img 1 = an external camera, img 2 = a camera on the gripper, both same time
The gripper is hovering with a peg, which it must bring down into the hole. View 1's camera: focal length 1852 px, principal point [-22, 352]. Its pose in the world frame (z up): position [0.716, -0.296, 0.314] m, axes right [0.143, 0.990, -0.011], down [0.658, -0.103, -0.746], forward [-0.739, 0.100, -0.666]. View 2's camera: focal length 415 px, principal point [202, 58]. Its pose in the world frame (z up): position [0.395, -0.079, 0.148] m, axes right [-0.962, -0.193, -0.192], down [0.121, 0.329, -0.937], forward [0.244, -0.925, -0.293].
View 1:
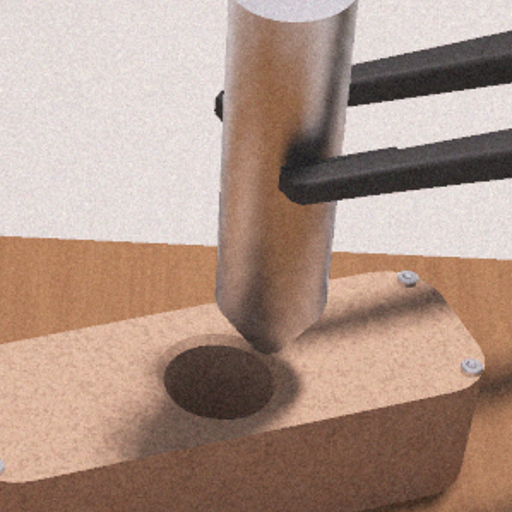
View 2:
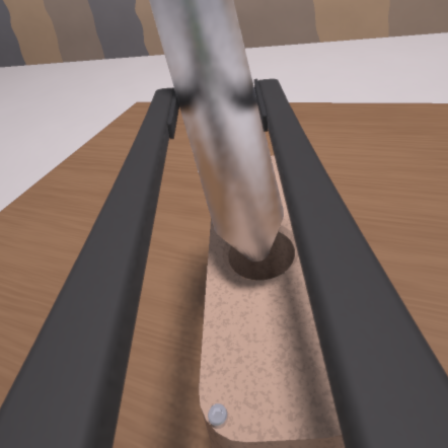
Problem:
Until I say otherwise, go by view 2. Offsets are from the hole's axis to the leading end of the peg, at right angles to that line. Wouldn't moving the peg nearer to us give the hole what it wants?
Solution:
No
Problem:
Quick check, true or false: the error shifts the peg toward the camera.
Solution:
True
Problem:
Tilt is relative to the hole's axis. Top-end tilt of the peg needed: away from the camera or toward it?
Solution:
The top end needs tilting 4.3° toward the camera.
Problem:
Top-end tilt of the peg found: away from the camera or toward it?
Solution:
The top end is tilted 4.3° away from the camera.
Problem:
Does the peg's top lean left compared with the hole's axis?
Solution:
Yes
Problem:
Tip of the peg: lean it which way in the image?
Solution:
Left
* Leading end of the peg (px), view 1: [267, 341]
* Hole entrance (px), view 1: [219, 375]
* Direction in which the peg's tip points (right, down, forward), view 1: [0.06, 0.69, 0.72]
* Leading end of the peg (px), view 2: [257, 253]
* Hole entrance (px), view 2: [260, 248]
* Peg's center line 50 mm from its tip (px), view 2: [222, 120]
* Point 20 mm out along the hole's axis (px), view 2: [251, 203]
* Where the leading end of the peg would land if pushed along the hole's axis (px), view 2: [261, 271]
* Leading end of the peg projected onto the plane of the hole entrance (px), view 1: [264, 367]
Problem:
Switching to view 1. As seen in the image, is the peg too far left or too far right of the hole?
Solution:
Too far right
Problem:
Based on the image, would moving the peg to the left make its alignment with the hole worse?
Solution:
No
